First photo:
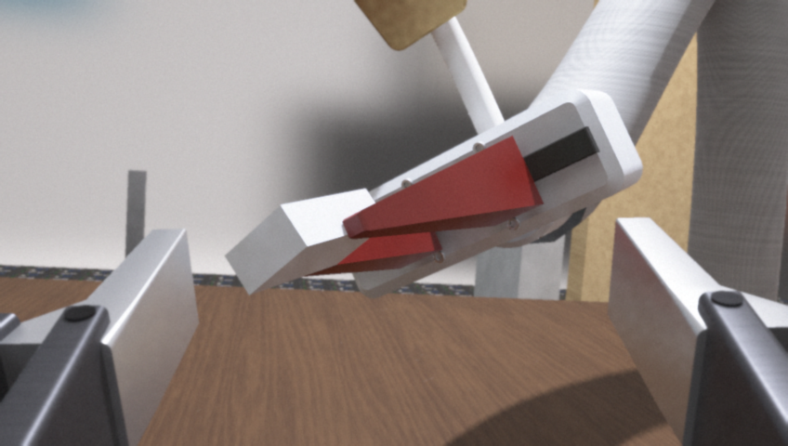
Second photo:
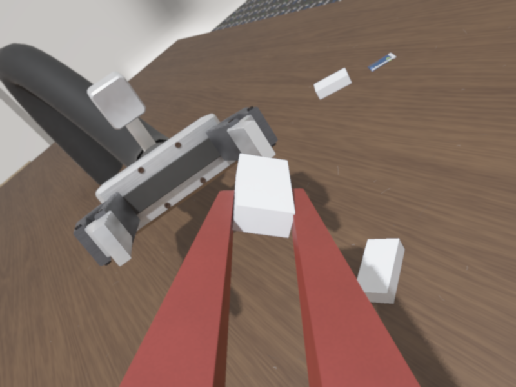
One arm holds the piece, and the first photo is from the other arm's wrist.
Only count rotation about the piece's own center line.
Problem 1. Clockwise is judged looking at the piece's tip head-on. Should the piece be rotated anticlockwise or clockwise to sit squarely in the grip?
Clockwise

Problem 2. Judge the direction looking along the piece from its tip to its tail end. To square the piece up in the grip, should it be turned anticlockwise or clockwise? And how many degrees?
Clockwise, 12°

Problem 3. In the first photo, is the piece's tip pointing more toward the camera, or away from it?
Toward
